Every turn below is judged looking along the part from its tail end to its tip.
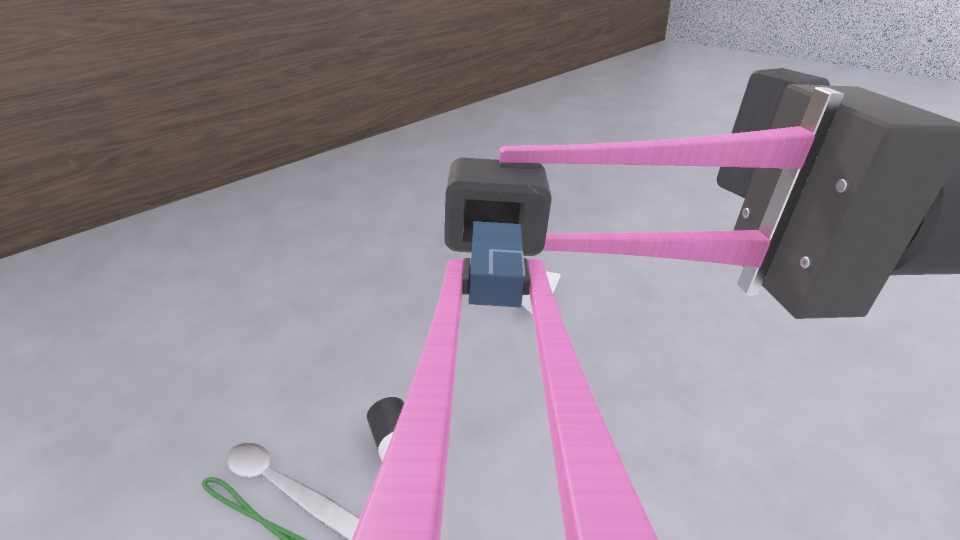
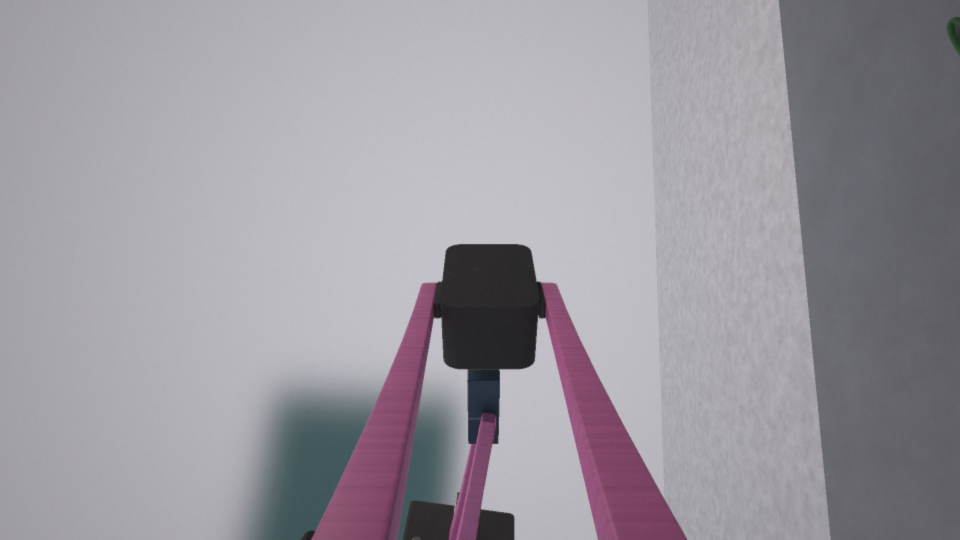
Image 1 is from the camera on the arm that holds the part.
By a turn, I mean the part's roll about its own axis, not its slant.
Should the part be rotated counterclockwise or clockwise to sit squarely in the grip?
Counterclockwise
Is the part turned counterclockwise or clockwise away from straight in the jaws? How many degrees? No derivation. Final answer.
Clockwise, 4°
